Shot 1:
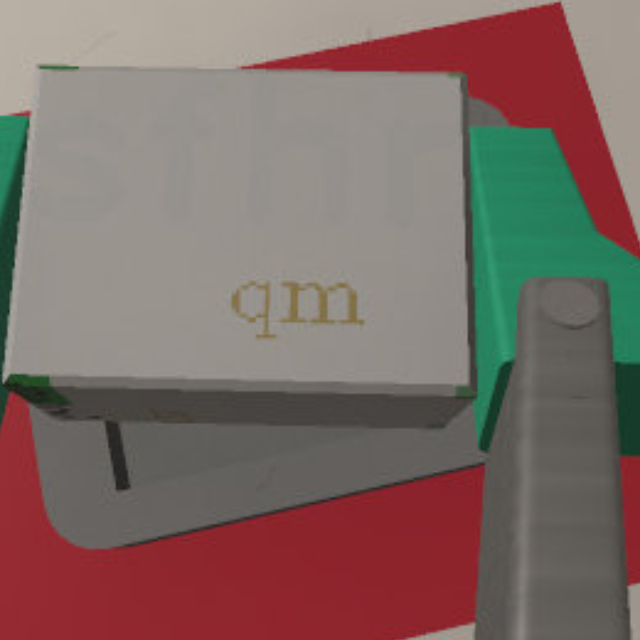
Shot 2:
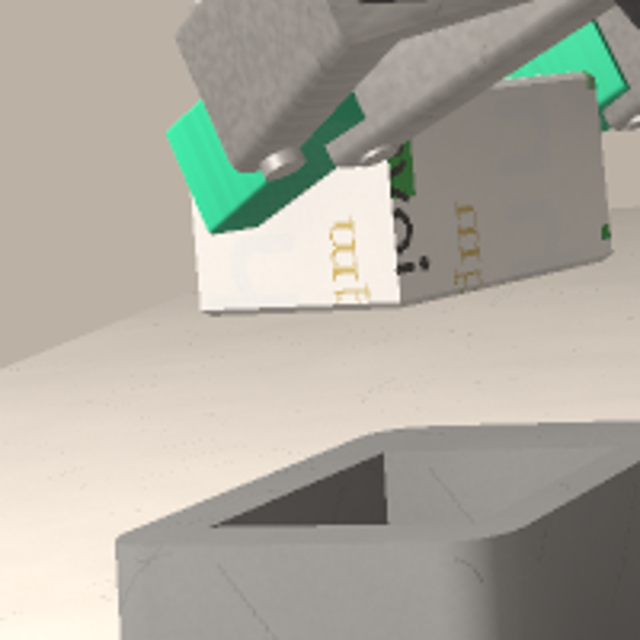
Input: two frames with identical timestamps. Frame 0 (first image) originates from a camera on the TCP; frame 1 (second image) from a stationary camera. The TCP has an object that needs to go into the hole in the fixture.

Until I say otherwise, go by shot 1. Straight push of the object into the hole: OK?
No. Roll the object 14° counterclockwise, as seen from its back end. Then guide it straight in.
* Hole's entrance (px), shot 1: (257, 328)
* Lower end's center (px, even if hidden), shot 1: (253, 287)
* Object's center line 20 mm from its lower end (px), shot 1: (246, 233)
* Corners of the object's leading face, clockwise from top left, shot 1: (88, 163), (428, 169), (433, 422), (66, 413)
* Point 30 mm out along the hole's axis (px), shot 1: (250, 274)
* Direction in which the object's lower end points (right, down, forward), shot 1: [0.01, 0.30, 0.95]
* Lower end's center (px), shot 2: (414, 287)
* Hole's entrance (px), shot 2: (426, 484)
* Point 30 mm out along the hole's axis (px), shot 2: (410, 238)
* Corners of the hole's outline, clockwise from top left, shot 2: (209, 527), (383, 452), (619, 446), (477, 522)
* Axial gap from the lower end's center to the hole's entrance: 24 mm
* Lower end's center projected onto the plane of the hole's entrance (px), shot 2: (427, 484)
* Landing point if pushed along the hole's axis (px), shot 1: (258, 327)
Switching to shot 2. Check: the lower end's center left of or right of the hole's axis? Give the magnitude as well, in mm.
0 mm
